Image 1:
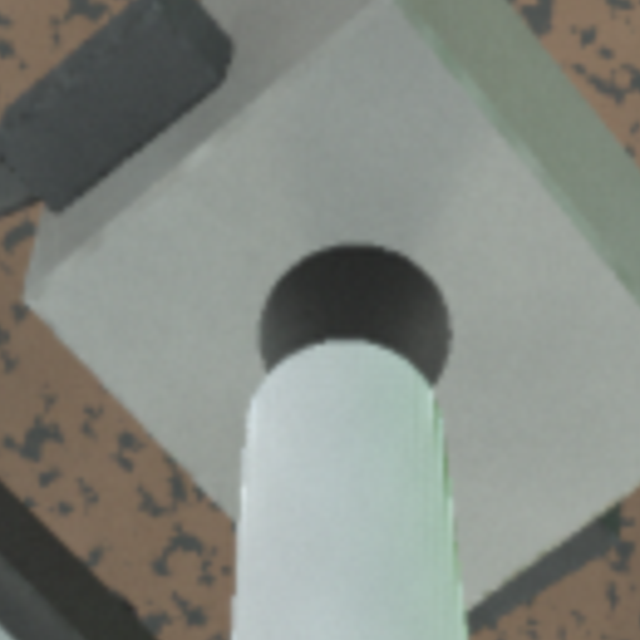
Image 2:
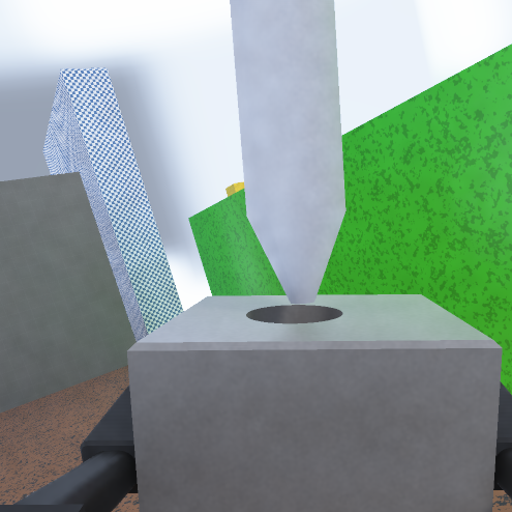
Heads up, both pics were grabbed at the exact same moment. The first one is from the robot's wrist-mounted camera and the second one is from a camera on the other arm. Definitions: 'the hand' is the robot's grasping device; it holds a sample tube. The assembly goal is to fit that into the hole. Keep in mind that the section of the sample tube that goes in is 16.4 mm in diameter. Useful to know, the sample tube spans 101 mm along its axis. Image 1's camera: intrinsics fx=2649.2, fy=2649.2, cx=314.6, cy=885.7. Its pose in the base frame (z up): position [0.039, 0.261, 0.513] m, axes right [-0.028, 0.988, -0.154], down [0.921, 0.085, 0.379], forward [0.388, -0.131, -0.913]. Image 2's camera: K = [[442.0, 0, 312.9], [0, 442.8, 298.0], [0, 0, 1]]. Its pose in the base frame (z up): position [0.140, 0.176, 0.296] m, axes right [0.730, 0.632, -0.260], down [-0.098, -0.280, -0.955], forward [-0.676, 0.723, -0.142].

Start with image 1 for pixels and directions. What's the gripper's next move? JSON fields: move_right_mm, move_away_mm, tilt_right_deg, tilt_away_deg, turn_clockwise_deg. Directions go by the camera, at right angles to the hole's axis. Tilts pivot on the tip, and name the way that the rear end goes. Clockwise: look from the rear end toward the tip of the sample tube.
{"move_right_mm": 1.1, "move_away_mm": -2.8, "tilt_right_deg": 0, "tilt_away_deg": 4, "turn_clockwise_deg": 0}
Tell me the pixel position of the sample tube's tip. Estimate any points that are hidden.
(343, 377)
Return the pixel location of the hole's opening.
(355, 336)
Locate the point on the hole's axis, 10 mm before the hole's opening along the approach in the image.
(356, 382)
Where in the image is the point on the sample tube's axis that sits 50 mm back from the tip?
(349, 612)
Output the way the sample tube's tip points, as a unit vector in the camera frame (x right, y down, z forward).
[0.00, -0.50, 0.87]
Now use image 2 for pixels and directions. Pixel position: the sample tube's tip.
(302, 302)
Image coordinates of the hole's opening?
(294, 313)
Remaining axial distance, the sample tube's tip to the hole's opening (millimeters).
2.4 mm
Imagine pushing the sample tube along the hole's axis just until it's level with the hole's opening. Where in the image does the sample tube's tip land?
(302, 316)
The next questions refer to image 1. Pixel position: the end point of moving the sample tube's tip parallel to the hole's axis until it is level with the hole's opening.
(342, 366)
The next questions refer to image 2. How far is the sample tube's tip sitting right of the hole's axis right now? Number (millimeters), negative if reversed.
+1.4
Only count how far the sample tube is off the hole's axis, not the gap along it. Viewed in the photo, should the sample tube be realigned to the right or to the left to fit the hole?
Left
